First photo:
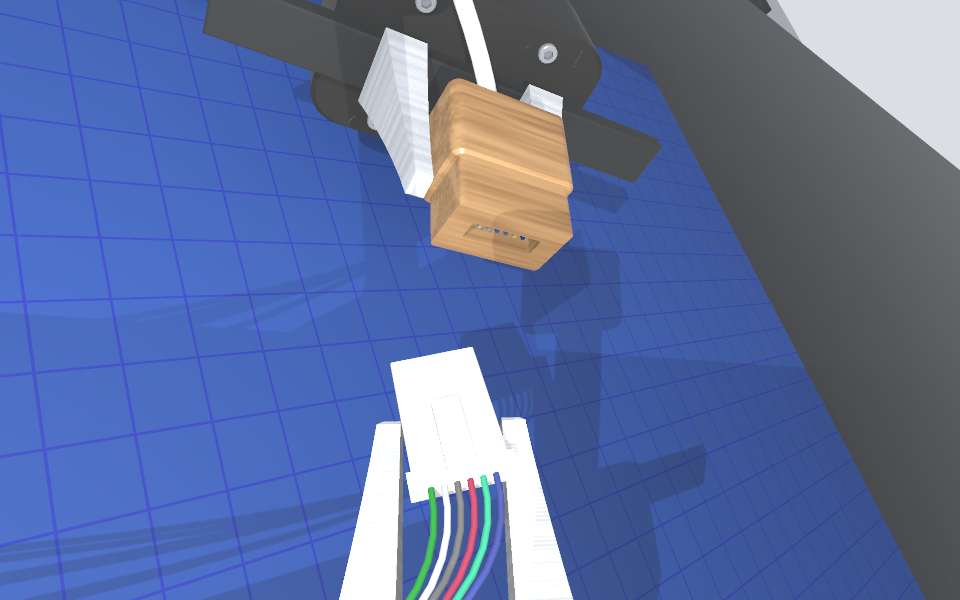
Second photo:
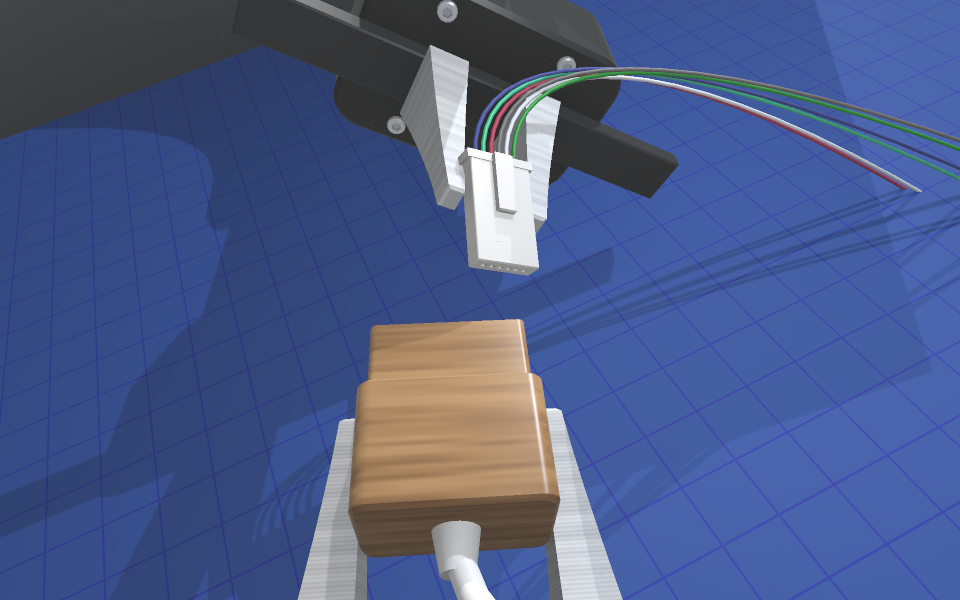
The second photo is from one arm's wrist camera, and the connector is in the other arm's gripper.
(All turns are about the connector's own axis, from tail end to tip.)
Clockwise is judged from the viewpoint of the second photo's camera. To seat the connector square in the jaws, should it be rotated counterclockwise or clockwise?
Counterclockwise
